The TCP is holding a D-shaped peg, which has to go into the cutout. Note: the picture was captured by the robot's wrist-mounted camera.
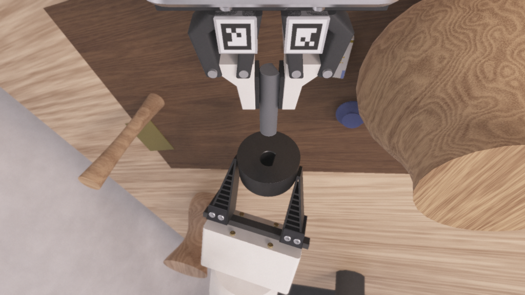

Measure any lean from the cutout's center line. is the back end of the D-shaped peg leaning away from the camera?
yes

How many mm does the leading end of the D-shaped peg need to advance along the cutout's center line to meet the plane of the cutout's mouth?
22.5 mm

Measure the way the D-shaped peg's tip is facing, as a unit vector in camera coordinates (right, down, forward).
[0.00, 0.61, 0.79]

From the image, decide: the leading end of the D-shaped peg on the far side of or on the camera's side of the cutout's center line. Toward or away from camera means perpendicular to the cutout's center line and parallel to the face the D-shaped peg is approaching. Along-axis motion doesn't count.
far side

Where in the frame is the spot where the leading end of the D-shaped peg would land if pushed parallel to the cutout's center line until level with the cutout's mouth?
[268, 149]

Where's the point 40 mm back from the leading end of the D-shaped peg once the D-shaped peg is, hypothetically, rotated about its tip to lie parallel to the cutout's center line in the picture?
[270, 83]

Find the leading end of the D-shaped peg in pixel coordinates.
[268, 130]

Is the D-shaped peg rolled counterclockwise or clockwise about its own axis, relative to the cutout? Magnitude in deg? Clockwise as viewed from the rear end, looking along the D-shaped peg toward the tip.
counterclockwise, 40.2 deg

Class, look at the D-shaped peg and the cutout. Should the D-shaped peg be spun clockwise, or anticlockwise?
clockwise

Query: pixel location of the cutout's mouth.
[268, 158]
